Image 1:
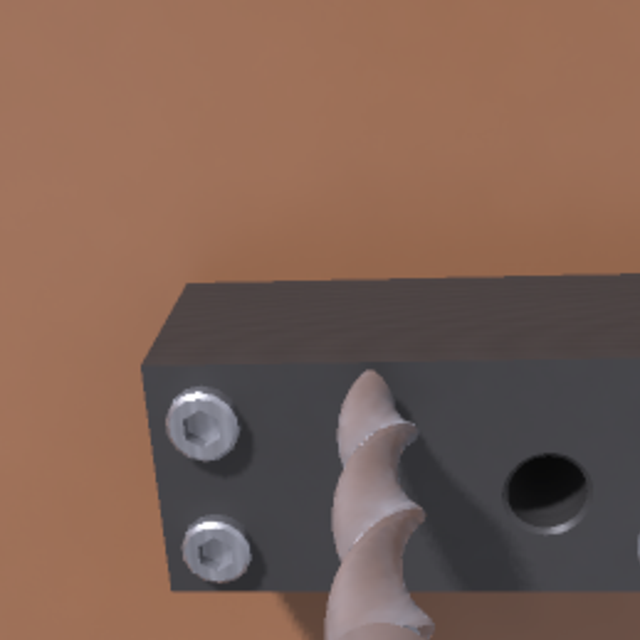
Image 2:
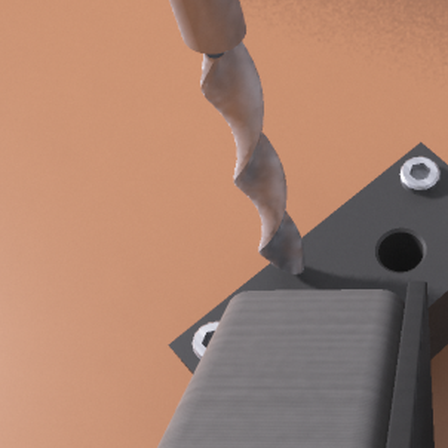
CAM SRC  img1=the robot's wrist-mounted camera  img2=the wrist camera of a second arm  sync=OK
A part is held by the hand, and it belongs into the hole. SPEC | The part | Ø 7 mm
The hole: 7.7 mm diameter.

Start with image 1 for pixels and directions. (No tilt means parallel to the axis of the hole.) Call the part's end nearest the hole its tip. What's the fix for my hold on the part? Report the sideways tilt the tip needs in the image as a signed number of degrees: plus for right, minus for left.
3°
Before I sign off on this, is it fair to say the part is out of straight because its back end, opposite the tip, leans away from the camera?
No
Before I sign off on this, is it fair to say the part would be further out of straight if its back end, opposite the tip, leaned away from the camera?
No
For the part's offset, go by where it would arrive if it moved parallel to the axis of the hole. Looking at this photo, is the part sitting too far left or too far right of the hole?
It's sitting too far left.
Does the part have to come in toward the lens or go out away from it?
out
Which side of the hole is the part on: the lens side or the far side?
the lens side
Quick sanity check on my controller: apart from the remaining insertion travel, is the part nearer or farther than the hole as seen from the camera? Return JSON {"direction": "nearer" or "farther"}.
{"direction": "nearer"}
